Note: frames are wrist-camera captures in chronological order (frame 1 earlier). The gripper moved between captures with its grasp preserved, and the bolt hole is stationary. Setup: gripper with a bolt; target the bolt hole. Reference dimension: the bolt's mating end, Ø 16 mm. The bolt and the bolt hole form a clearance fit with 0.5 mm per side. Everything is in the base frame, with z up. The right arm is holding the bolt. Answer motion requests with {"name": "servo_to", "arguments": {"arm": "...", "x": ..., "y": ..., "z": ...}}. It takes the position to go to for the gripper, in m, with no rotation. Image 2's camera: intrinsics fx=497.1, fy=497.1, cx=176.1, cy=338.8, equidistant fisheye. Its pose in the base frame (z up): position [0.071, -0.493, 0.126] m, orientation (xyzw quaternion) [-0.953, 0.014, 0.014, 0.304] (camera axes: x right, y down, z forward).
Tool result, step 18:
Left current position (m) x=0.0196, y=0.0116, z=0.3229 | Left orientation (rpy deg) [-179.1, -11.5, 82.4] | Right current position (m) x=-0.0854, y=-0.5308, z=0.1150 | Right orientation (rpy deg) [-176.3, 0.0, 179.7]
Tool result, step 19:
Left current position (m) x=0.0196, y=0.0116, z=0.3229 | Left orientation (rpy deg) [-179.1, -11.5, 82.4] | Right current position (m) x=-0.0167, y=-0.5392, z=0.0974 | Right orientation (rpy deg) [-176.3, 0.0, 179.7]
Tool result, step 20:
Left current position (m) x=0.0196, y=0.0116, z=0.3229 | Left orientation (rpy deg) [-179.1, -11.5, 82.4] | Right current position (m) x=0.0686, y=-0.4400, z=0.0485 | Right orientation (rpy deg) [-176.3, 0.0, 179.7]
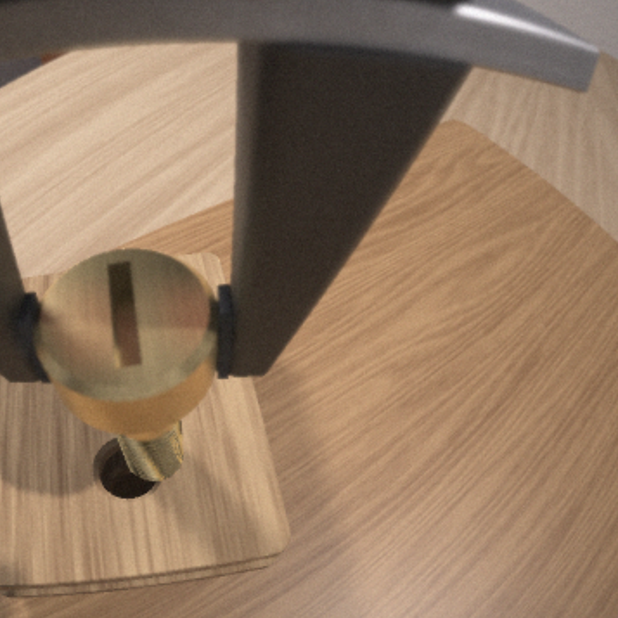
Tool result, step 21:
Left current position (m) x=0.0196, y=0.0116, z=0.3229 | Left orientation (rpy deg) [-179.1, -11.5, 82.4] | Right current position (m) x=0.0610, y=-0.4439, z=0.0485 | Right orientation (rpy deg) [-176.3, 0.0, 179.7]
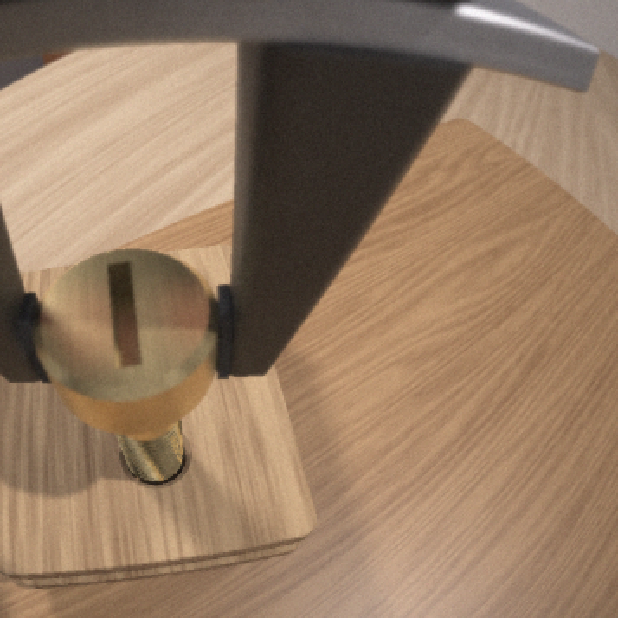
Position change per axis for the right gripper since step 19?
x=0.0777, y=0.0953, z=-0.0489

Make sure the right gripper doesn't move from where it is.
{"name": "servo_to", "arguments": {"arm": "right", "x": 0.0610, "y": -0.4439, "z": 0.0485}}
